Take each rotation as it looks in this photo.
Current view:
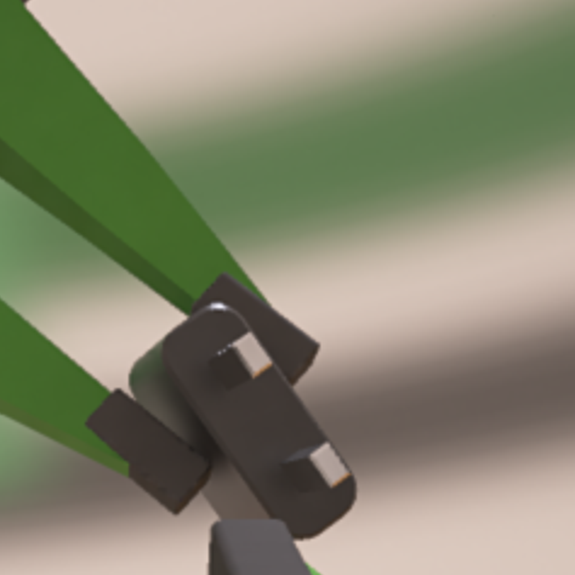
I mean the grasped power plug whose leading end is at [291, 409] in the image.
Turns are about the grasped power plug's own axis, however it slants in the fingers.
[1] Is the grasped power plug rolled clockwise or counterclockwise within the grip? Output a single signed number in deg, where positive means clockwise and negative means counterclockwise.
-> 12

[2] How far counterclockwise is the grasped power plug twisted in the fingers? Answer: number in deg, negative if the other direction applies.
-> -12
